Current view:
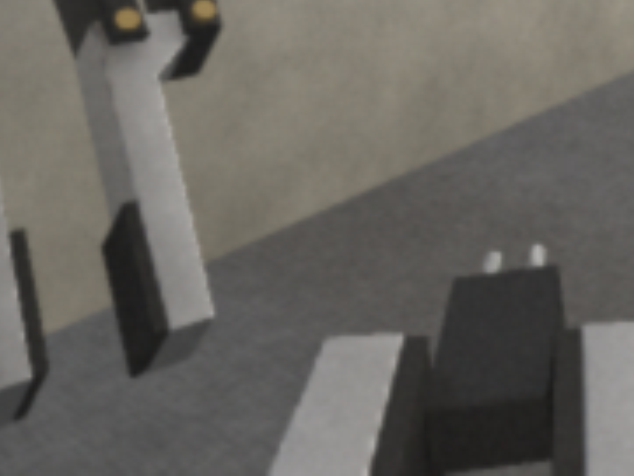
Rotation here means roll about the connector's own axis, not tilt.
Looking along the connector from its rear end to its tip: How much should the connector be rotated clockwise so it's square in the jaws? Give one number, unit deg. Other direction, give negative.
+5.7
